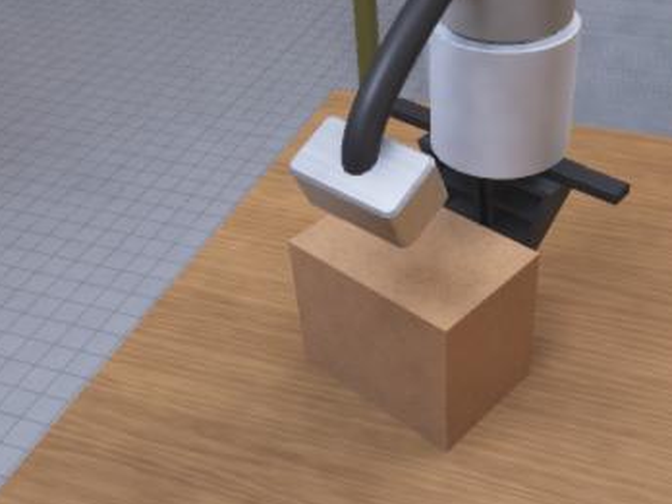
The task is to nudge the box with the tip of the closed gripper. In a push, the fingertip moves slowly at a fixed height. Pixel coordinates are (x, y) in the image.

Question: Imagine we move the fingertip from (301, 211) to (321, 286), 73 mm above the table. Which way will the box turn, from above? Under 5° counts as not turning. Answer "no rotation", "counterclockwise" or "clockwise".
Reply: counterclockwise
